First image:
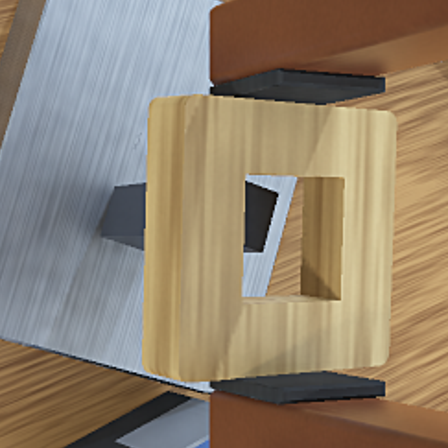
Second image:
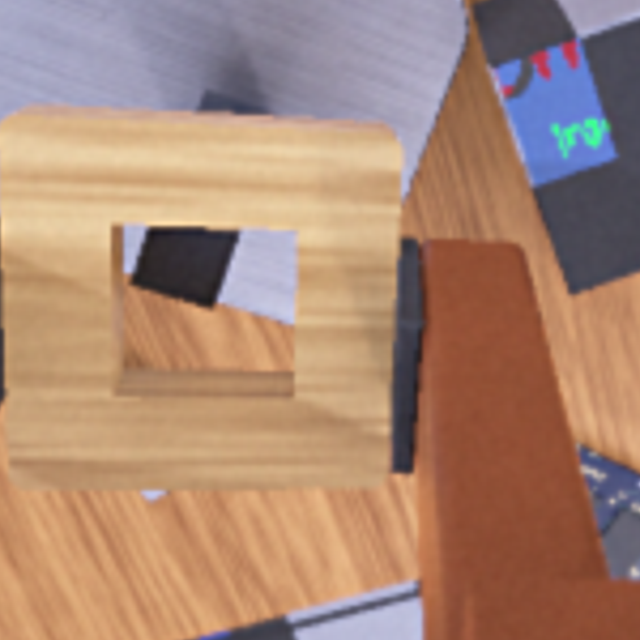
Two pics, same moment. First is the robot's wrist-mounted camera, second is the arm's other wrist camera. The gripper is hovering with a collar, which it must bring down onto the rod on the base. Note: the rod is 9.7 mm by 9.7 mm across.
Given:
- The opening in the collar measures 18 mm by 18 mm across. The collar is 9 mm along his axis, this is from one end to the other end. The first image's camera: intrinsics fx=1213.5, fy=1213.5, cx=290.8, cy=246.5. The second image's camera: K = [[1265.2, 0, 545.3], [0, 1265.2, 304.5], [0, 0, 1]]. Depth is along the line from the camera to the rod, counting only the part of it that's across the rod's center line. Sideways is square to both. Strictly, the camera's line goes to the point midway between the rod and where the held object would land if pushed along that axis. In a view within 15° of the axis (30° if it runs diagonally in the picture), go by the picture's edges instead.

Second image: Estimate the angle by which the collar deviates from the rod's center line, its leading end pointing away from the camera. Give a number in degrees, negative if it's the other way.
11
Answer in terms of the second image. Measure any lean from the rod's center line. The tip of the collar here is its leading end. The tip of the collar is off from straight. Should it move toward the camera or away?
toward
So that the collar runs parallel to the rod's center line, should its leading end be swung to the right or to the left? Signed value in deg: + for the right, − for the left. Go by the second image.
0
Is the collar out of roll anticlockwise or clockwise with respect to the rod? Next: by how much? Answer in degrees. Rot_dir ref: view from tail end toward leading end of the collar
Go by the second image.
Anticlockwise, 17 deg
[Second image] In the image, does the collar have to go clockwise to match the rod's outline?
Yes.
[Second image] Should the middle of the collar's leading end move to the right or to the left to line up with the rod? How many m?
Left, 0.0036 m
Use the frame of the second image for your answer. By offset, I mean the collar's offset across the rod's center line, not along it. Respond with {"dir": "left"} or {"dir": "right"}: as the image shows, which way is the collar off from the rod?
{"dir": "right"}
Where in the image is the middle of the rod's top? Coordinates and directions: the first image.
(244, 213)
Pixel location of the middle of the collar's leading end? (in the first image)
(254, 236)
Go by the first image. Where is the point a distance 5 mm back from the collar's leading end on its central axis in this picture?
(275, 237)
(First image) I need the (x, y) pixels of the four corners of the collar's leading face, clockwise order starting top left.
(147, 95), (355, 113), (347, 357), (140, 374)
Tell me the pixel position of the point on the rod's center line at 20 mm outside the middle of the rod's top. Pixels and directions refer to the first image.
(309, 209)
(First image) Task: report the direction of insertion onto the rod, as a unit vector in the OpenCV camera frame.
[-0.48, 0.00, 0.88]
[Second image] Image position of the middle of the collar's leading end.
(210, 290)
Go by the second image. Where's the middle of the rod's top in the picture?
(183, 261)
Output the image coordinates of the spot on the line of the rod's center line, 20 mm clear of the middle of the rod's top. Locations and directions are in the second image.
(155, 343)
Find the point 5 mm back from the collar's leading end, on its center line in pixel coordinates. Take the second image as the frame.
(207, 302)
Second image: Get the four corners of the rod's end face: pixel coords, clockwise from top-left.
(152, 209), (239, 237), (213, 311), (128, 285)
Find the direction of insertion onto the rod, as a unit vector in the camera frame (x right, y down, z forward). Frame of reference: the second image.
[-0.12, -0.43, 0.90]
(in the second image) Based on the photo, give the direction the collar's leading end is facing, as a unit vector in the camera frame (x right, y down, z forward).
[-0.19, -0.27, 0.95]
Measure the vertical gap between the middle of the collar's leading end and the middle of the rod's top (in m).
0.0054 m
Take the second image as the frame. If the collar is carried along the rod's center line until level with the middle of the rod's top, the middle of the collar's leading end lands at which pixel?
(216, 270)
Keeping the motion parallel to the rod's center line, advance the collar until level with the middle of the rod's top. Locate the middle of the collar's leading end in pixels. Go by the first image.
(238, 236)
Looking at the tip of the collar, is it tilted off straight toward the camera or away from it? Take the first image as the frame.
Toward
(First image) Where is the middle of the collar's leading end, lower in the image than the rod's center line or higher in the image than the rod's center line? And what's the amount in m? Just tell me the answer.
Lower, 0.0035 m
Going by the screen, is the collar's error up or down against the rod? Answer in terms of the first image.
The error is down on the screen.
